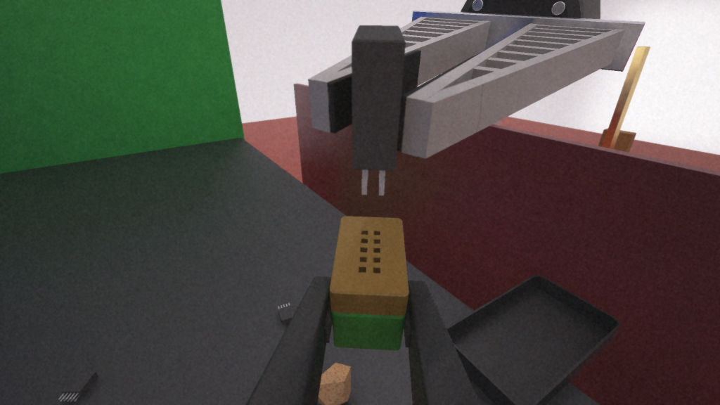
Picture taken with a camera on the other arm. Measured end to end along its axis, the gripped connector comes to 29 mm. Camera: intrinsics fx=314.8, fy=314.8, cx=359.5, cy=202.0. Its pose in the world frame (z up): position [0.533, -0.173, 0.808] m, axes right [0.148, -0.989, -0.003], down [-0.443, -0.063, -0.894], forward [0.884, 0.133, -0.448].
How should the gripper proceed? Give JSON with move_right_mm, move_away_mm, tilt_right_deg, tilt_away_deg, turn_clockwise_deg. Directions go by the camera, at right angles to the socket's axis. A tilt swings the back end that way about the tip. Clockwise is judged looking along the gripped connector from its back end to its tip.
{"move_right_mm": -0.1, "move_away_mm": -0.2, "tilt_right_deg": 0, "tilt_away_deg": 0, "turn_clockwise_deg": 0}
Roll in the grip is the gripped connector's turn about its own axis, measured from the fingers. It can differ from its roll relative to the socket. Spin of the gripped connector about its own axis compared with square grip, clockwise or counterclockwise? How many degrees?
30 degrees counterclockwise
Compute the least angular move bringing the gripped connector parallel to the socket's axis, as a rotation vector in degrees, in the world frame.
[0, 0, 0]
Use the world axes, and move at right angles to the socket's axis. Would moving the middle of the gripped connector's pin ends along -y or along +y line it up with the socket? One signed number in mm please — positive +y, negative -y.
0
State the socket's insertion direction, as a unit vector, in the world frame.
[0.15, 0.03, -0.99]
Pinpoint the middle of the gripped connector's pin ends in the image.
x=373, y=176
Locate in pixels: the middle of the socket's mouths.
x=370, y=249
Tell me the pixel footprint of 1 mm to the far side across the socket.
2.6
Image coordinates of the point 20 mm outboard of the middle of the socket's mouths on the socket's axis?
x=372, y=185
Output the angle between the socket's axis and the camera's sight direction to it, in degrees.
46
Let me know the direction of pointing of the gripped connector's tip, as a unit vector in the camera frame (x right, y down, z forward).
[-0.01, 0.82, 0.58]
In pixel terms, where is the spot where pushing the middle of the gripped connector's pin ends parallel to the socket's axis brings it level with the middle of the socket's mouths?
x=370, y=249
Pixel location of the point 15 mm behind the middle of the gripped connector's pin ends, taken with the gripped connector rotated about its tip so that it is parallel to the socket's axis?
x=375, y=110
